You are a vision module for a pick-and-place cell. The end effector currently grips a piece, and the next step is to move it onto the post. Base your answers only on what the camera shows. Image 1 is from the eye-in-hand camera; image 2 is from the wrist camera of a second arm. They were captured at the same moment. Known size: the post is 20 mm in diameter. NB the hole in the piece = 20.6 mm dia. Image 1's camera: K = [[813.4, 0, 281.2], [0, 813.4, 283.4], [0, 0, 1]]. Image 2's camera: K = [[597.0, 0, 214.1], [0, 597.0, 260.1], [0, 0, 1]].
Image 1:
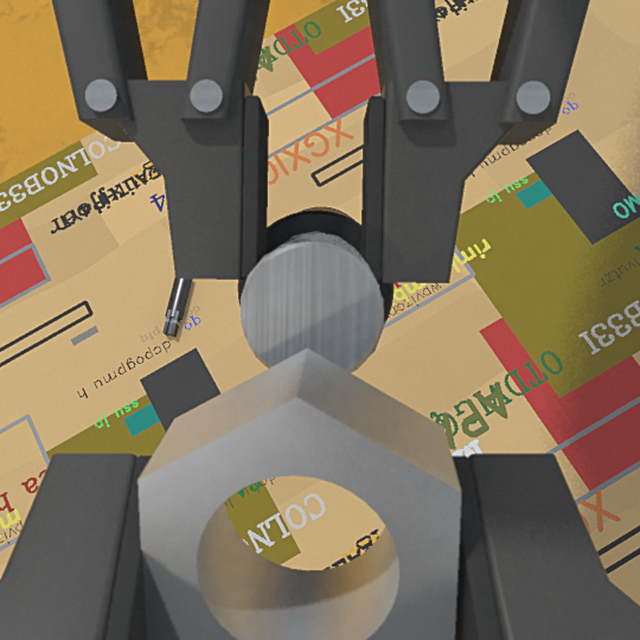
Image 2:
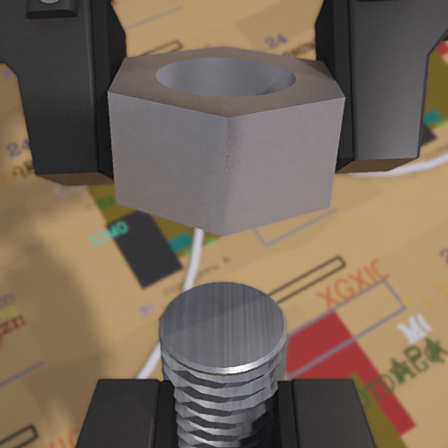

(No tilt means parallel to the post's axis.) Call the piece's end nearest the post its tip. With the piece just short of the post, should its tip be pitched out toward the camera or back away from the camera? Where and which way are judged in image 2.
Back away from the camera

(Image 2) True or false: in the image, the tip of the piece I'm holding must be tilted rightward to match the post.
True

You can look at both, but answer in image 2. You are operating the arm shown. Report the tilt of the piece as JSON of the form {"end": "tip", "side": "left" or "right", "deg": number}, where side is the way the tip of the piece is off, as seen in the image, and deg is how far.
{"end": "tip", "side": "left", "deg": 2}

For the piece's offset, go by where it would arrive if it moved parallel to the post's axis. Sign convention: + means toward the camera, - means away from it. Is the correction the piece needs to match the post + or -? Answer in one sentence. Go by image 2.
The correction is +.

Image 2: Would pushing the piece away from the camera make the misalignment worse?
Yes

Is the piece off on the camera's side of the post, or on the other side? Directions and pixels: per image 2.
the other side
